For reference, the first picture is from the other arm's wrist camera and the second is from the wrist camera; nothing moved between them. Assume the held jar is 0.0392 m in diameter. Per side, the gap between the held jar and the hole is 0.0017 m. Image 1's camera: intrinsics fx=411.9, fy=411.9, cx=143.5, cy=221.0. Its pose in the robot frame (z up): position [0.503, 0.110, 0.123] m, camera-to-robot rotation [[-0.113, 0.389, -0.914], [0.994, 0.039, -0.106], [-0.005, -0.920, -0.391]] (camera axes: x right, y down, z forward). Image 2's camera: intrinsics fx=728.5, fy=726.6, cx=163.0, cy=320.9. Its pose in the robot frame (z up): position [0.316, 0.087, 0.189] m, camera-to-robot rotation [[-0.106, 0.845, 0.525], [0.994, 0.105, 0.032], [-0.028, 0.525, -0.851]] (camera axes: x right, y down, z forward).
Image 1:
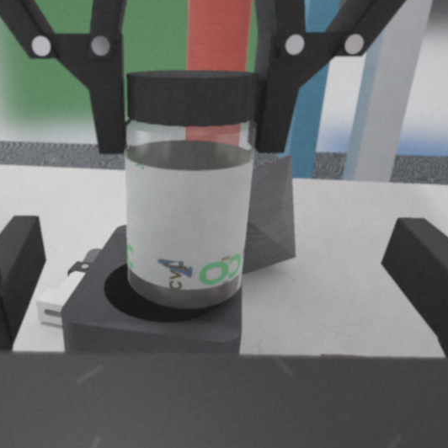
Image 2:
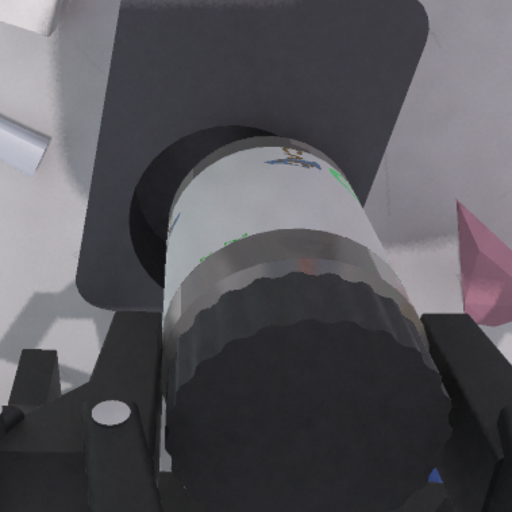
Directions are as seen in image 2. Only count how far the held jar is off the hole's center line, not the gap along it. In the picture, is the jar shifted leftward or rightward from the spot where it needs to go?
It's shifted rightward.
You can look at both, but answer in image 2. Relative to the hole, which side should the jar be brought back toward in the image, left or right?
Left
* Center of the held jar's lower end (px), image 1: (183, 279)
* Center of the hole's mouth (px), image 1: (164, 285)
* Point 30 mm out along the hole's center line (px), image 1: (165, 205)
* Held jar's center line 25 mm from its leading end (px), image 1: (186, 214)
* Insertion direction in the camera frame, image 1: [0.01, 0.92, 0.39]
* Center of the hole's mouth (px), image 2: (228, 224)
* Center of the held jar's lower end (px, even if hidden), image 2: (261, 224)
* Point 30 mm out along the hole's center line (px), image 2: (236, 292)
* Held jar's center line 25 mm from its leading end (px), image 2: (273, 280)
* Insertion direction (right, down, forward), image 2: [0.03, -0.52, 0.85]
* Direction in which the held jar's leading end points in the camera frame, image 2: [0.03, -0.52, 0.85]
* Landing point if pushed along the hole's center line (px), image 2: (260, 221)
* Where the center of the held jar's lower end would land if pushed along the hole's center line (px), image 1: (183, 284)
